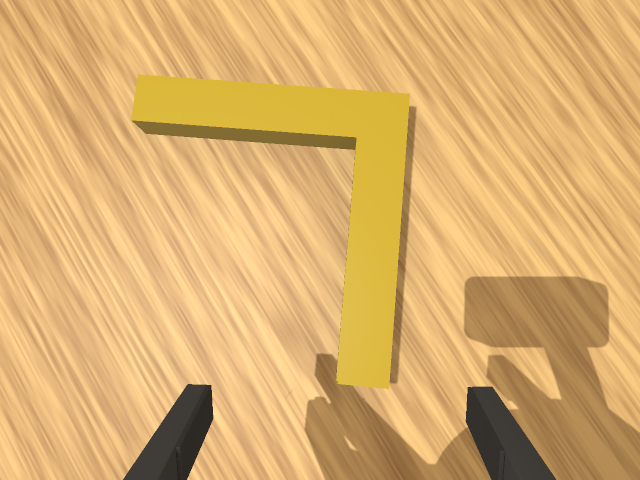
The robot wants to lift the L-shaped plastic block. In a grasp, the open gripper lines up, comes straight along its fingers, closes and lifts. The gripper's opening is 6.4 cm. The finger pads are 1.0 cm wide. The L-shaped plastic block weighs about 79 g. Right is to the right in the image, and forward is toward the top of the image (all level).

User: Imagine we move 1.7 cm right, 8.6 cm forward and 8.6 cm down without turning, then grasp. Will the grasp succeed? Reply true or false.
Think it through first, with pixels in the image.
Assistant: Open fingertips: [304, 167] and [448, 166]
Their height above the table: 1.3 cm
Way in: clear.
The fingers overlap it by 0.7 cm from their tips.
Width at the pads: 2.2 cm
Once gripped, the pads press on it about 5° from head-on.
Weight: about 79 g
Center of mass: [316, 180]
The pads can hold that.
Answer: true
